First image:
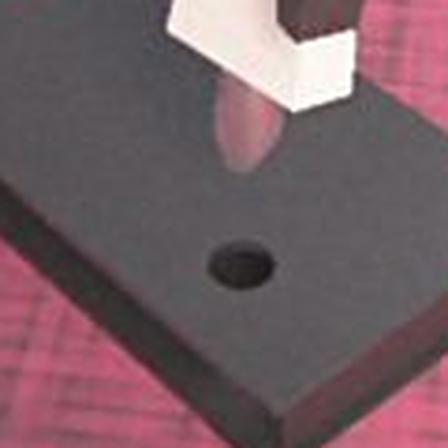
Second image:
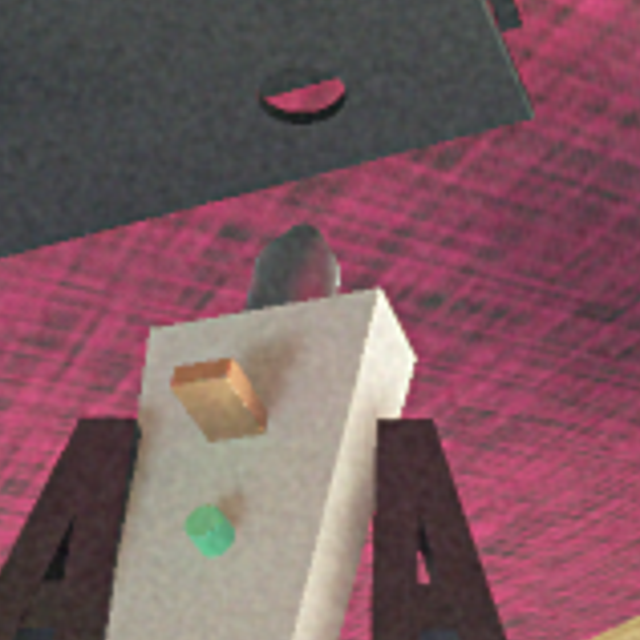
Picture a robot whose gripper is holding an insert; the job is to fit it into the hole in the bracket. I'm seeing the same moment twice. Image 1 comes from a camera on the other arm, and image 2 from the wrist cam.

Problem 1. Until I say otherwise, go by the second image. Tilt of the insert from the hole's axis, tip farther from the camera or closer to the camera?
farther

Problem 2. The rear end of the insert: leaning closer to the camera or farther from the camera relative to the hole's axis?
closer

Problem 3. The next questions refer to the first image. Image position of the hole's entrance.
(241, 265)

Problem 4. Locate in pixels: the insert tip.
(240, 165)

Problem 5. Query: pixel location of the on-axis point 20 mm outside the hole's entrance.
(241, 148)

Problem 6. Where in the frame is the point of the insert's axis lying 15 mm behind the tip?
(258, 51)

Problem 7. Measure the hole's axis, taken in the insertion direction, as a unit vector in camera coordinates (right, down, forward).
[-0.01, 0.59, 0.81]

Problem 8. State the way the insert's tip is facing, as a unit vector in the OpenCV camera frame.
[-0.16, 0.74, 0.65]

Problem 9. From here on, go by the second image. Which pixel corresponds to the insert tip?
(304, 236)

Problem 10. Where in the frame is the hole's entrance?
(301, 96)

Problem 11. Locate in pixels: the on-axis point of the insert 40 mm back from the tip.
(227, 609)

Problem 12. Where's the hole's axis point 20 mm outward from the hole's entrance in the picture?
(304, 258)

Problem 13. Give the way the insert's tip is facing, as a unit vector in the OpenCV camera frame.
[0.08, -0.71, 0.70]

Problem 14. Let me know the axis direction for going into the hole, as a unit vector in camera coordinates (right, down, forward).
[-0.06, -0.84, 0.54]

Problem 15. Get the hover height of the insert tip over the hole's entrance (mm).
17 mm

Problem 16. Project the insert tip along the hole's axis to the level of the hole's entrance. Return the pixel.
(302, 97)

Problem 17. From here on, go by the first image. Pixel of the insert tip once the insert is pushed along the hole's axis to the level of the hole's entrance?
(240, 265)

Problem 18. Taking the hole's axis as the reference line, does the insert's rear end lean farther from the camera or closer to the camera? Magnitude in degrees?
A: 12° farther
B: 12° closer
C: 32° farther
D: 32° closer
A

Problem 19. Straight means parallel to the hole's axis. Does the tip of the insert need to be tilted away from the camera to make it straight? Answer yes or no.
yes
